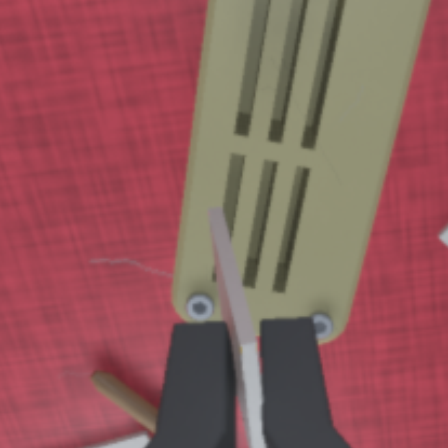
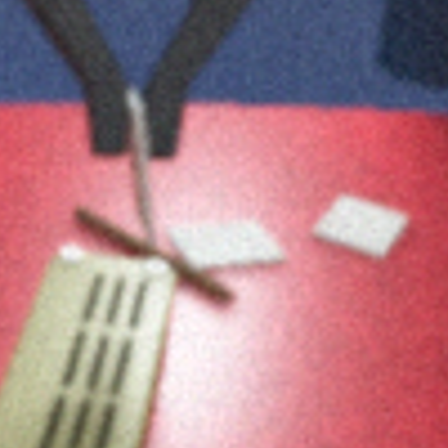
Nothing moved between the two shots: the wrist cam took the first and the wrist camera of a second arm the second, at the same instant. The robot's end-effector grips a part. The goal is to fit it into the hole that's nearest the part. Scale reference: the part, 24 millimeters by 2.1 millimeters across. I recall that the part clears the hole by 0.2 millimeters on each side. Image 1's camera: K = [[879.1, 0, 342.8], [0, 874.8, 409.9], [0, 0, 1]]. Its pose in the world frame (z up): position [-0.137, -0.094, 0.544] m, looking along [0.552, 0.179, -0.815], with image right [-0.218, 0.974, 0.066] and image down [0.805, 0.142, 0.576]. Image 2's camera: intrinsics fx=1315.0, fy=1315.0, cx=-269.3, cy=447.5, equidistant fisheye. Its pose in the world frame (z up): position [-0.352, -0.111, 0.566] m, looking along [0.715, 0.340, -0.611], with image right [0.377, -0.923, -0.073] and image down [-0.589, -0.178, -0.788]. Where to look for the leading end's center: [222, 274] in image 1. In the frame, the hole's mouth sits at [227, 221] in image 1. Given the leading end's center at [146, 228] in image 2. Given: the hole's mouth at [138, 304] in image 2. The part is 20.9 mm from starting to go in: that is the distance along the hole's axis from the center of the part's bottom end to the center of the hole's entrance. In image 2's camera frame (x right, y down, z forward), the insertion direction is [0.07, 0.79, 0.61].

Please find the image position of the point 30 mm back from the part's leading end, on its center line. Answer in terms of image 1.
[253, 404]
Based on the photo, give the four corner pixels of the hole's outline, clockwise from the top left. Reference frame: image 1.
[231, 152], [245, 155], [224, 283], [211, 281]
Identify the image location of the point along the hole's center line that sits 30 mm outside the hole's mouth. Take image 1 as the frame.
[219, 302]
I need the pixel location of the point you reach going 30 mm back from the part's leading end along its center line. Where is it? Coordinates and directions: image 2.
[132, 105]
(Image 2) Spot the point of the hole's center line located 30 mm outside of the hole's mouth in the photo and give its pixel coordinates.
[149, 194]
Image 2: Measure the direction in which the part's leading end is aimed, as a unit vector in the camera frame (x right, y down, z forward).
[0.21, 0.87, 0.44]
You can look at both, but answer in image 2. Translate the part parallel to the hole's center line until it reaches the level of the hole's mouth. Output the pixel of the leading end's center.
[137, 304]
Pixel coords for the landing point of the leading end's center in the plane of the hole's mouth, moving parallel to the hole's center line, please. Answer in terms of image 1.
[228, 220]
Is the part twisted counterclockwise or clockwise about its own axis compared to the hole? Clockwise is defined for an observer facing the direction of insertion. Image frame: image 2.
Counterclockwise
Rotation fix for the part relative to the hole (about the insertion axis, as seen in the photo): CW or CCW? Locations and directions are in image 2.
CW
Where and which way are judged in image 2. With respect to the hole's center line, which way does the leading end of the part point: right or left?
Right
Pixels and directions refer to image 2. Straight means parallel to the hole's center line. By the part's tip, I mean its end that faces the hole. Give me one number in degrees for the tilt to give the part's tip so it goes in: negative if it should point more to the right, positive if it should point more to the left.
+11°
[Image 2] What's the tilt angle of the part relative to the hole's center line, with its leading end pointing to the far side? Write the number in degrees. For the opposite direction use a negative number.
-8
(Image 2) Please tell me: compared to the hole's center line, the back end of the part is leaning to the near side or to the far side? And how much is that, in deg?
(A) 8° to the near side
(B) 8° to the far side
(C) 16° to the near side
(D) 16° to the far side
B
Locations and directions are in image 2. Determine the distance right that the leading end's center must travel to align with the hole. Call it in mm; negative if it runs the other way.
0.1
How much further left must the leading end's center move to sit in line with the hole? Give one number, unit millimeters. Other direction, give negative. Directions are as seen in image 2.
-0.1
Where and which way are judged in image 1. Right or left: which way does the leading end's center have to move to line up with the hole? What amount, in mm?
Left, 0.1 mm
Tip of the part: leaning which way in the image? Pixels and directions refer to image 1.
Left
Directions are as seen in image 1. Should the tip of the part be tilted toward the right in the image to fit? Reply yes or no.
yes
